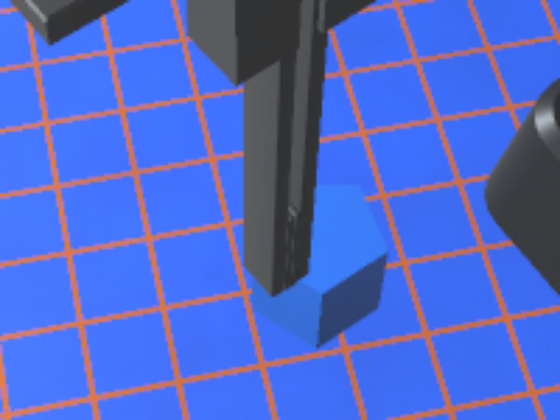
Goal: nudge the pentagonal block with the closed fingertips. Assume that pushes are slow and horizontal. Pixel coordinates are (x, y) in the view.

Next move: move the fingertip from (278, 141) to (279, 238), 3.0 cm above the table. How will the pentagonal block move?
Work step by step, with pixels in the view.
In the view, it goes mostly down.
The center of mass is at (317, 262). Projected to the push's height, it's at (318, 252).
The push's line passes left of the center of mass.
Pushing down, left of the center of mass, turns it counterclockwise.
Answer: It slides, and turns counterclockwise by about 30° (seen from above).
